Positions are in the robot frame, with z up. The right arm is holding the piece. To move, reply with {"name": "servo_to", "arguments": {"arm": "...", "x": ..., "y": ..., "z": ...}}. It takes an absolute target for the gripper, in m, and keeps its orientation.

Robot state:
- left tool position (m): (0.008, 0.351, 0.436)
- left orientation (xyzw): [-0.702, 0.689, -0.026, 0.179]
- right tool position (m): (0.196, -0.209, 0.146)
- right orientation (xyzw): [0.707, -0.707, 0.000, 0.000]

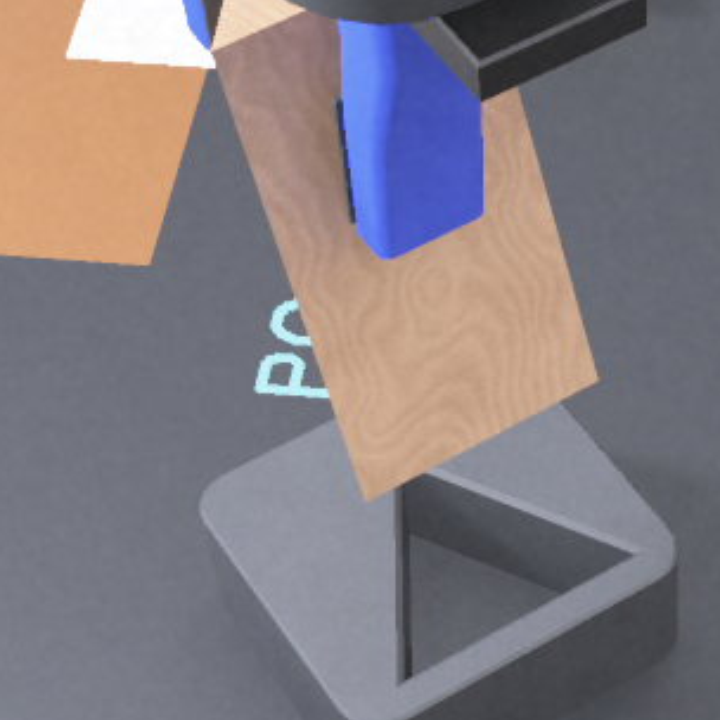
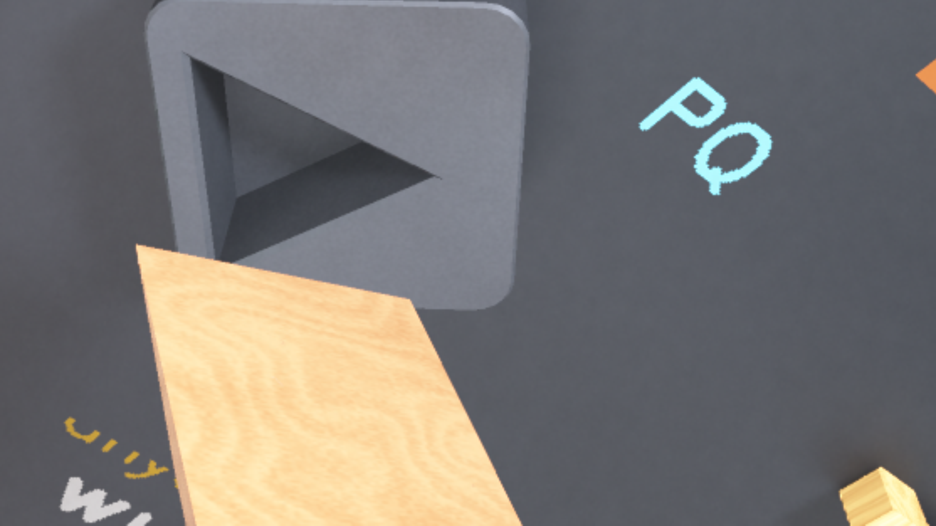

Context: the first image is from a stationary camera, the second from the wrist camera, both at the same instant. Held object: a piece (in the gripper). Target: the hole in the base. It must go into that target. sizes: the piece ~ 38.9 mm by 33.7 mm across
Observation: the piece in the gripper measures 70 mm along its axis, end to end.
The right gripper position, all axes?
(0.196, -0.209, 0.146)
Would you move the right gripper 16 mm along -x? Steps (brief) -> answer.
Now at (0.196, -0.209, 0.146)
Move by (-0.016, 0.000, 0.000)
x: 0.196 - 0.016 = 0.180
y: -0.209 + 0.000 = -0.209
z: 0.146 + 0.000 = 0.146
Answer: {"name": "servo_to", "arguments": {"arm": "right", "x": 0.180, "y": -0.209, "z": 0.146}}
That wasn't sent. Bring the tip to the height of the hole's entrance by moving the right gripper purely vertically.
{"name": "servo_to", "arguments": {"arm": "right", "x": 0.196, "y": -0.209, "z": 0.109}}
